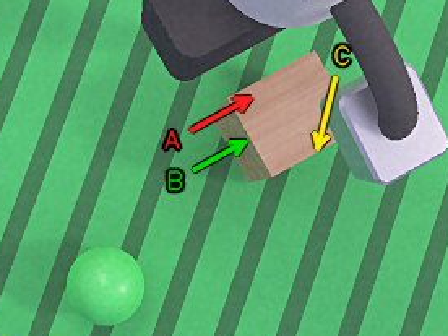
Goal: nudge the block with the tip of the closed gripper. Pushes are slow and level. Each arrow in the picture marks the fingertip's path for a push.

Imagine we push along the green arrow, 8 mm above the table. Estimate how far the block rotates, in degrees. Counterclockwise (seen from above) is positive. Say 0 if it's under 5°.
0
